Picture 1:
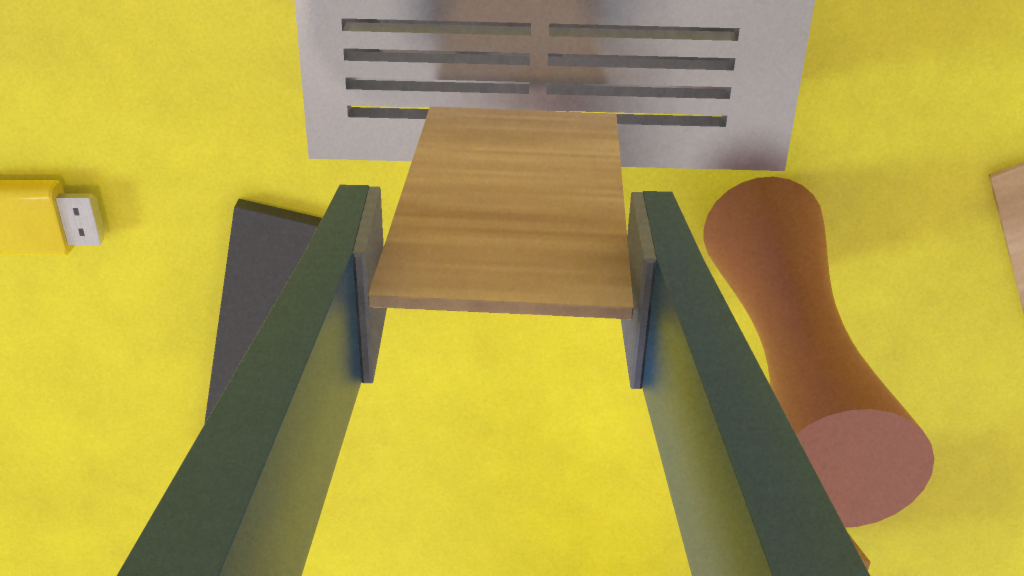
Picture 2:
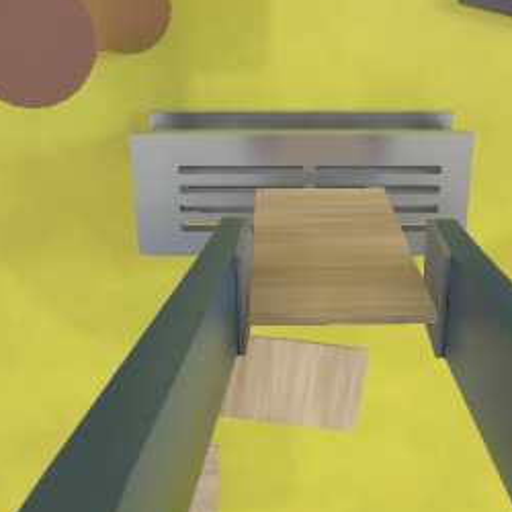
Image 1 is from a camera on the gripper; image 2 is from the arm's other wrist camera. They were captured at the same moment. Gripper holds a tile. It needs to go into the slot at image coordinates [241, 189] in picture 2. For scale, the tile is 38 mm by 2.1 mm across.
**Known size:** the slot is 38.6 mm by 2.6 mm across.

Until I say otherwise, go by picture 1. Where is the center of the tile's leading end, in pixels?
[522, 114]
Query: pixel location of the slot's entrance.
[638, 90]
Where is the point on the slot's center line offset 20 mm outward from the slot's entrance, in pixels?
[647, 129]
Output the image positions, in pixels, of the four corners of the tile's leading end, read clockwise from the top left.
[430, 105], [616, 113], [615, 122], [430, 115]
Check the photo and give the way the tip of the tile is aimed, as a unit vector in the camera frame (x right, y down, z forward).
[0.06, -0.51, 0.86]
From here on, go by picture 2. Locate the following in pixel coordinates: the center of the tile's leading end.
[319, 191]
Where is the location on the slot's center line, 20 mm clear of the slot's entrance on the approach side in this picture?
[235, 211]
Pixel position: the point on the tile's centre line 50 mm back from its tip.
[333, 264]
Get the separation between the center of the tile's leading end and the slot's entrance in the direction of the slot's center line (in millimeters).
8.6 mm
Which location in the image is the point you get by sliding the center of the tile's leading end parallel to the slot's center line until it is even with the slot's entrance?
[319, 182]
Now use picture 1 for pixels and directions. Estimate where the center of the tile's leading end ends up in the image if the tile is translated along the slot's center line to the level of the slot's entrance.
[523, 98]
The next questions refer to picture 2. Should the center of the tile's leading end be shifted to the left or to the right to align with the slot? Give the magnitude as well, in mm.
Left, 23.9 mm
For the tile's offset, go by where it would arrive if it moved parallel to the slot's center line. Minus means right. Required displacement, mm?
23.9 mm
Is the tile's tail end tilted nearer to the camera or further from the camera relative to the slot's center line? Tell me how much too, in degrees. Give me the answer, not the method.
Further, 2°
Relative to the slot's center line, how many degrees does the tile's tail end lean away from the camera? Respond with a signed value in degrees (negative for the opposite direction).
+2
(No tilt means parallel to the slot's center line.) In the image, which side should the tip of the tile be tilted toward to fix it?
Right
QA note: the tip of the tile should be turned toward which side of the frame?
Right
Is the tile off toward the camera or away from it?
toward
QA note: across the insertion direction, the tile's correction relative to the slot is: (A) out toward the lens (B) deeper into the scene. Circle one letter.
B
